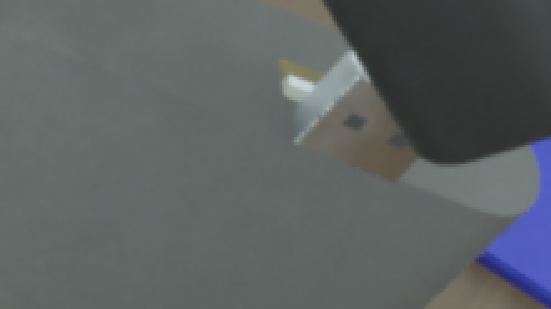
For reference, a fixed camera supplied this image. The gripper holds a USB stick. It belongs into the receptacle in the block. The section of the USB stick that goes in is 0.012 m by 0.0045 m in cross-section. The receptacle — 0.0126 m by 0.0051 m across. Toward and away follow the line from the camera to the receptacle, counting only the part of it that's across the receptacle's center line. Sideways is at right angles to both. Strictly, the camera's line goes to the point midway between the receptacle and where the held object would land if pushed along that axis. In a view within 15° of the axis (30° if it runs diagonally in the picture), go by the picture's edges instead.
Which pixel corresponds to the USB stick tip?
(342, 147)

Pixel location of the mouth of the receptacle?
(333, 96)

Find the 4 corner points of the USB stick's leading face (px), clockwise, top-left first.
(290, 109), (391, 151), (394, 185), (292, 144)

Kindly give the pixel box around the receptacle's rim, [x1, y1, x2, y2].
[279, 57, 387, 135]

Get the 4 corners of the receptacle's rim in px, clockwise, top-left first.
(279, 57), (382, 97), (387, 135), (283, 95)

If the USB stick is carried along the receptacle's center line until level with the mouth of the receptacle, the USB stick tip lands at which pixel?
(329, 160)

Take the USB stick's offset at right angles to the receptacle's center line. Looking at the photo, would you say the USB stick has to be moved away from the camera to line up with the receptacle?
Yes

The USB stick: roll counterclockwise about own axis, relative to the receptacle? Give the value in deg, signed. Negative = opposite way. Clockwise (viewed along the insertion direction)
-2

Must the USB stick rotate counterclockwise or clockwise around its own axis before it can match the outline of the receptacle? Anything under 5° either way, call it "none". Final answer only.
none
